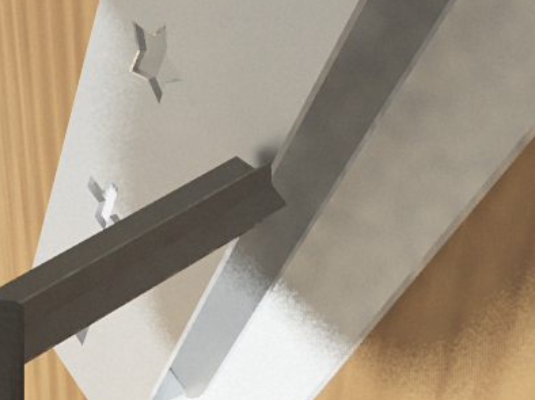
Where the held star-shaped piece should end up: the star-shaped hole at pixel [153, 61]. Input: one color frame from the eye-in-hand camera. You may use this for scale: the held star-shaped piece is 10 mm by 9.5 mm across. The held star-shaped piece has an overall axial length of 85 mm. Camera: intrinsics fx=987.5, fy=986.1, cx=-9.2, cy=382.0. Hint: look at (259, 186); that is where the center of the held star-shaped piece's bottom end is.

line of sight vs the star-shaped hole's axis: 56°

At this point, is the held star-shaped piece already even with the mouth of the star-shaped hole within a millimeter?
yes
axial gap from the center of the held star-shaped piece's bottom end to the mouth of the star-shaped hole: 0.6 mm
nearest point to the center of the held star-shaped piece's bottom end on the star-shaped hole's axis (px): (149, 62)
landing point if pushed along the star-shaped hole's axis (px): (263, 185)
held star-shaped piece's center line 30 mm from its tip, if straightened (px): (76, 262)

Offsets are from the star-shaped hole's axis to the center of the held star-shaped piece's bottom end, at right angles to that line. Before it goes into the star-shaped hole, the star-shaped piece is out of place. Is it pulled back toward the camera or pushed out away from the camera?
Pulled back

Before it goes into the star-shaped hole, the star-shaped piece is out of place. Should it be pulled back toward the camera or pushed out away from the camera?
Pushed out

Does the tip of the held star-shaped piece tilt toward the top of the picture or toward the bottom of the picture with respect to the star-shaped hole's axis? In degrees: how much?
up, 6°

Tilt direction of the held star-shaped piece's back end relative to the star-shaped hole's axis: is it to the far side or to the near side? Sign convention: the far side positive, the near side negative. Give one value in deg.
-4

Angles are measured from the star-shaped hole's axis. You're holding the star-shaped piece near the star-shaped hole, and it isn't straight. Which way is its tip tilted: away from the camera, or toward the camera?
away
